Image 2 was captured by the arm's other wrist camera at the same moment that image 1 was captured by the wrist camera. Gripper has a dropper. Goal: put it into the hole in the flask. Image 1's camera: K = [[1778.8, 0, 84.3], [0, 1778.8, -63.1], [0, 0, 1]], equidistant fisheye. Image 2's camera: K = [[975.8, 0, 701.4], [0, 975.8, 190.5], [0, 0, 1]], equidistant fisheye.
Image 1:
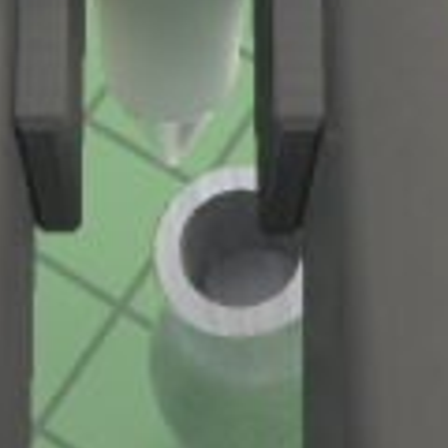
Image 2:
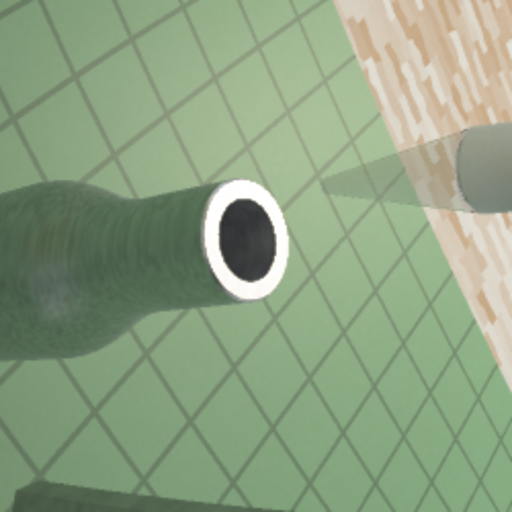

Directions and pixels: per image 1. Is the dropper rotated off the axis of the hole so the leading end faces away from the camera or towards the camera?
Away

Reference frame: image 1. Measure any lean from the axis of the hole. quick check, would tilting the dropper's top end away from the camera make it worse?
no

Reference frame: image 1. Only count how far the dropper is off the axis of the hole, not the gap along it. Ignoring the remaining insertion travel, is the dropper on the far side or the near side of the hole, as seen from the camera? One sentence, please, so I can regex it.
It is on the far side.

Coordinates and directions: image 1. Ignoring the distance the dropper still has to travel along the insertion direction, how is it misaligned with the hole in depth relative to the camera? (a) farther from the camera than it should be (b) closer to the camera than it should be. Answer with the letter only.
a

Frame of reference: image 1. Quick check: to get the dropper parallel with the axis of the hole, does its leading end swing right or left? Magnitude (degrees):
Right, 7°

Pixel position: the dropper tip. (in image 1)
(169, 155)

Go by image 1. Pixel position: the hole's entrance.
(240, 247)

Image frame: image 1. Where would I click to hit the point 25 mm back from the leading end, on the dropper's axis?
(169, 32)

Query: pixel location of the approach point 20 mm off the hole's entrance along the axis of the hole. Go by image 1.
(219, 176)

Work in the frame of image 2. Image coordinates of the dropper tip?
(325, 186)

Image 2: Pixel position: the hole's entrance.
(248, 239)

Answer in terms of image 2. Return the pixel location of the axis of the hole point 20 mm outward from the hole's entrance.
(364, 221)

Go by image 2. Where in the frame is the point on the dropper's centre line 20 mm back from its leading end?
(475, 170)

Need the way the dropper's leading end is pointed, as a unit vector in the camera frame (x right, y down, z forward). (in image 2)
[-0.97, 0.08, 0.21]

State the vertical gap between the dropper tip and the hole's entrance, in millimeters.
16.6 mm

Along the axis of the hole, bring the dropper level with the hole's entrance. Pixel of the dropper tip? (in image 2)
(230, 203)

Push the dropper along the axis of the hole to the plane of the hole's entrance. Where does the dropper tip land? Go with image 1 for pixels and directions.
(191, 216)

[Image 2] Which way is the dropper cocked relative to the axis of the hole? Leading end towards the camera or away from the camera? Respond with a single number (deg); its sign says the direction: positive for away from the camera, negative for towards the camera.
-6

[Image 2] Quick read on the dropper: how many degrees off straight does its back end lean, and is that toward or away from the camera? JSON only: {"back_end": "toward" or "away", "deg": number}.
{"back_end": "away", "deg": 6}
